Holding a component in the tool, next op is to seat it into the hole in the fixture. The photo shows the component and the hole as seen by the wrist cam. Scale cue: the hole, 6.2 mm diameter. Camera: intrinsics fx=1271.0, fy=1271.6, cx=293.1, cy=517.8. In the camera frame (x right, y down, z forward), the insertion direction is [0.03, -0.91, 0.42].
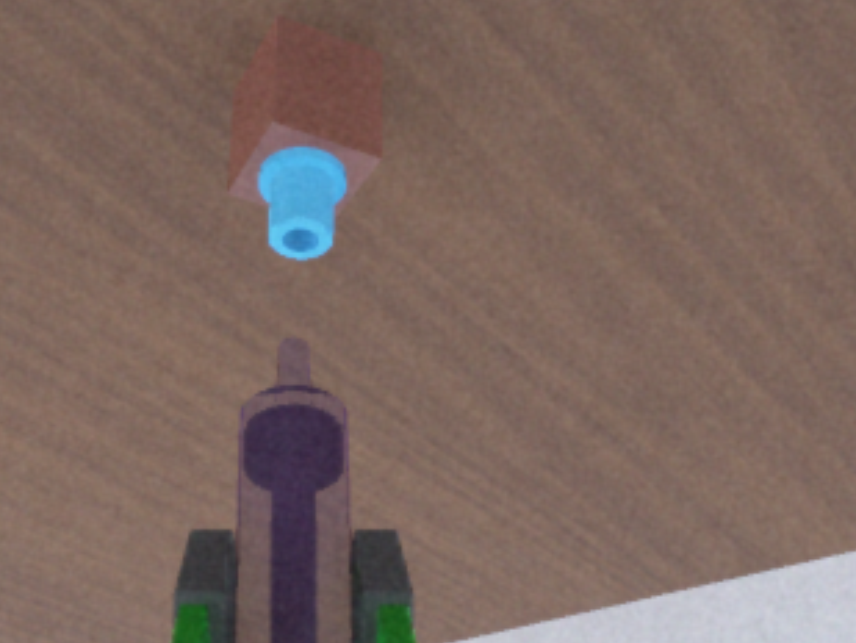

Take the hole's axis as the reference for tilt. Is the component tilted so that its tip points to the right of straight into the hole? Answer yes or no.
no
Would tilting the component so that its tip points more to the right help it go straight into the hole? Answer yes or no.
yes
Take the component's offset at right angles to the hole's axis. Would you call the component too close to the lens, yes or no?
Yes
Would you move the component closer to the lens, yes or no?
No
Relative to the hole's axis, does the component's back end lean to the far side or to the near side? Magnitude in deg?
near side, 7°
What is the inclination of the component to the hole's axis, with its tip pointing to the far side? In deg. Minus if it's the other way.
7
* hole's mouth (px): (300, 240)
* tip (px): (293, 346)
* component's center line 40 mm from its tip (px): (293, 578)
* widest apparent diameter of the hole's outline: 38 px
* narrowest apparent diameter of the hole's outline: 23 px
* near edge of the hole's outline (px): (300, 228)
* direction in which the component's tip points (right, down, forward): [0.00, -0.85, 0.53]
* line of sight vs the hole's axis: 53°
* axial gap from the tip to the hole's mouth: 2.6 cm
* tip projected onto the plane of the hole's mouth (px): (298, 210)
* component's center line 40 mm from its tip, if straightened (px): (284, 593)
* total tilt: 7°
